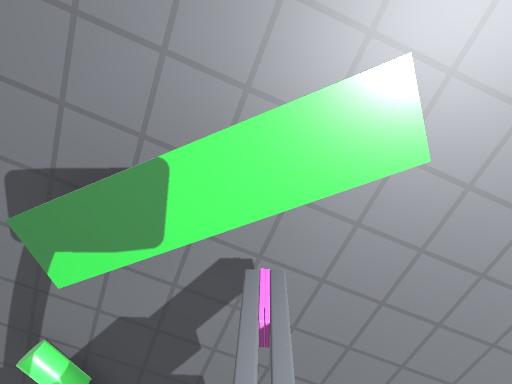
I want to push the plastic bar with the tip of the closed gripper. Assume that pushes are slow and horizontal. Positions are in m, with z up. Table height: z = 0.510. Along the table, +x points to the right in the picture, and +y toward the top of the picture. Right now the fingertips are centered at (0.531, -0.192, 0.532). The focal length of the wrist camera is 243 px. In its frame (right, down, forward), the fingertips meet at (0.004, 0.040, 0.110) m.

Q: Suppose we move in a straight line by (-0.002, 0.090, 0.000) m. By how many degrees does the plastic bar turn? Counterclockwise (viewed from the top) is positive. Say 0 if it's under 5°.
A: 37

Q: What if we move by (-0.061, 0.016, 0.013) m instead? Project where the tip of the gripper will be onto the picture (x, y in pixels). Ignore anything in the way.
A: (107, 265)

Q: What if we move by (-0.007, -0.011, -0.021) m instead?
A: (252, 271)
